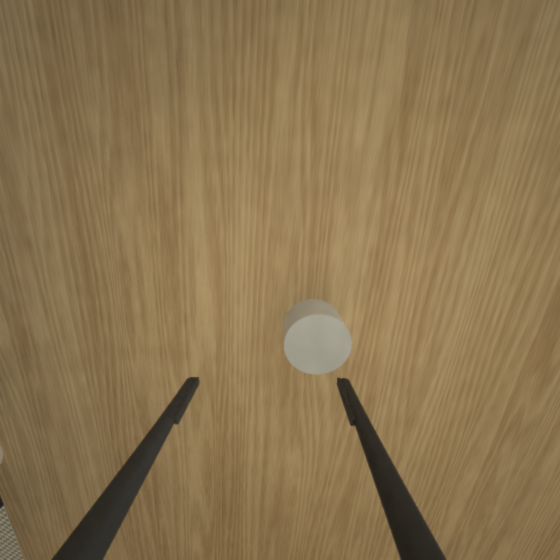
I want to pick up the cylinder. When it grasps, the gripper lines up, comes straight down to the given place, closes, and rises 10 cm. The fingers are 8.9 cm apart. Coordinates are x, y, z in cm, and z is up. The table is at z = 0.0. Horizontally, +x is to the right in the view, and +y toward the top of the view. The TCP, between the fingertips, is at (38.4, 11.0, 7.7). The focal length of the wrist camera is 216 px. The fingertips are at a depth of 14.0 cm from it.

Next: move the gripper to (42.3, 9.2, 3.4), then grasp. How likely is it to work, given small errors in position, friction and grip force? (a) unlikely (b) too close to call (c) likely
b
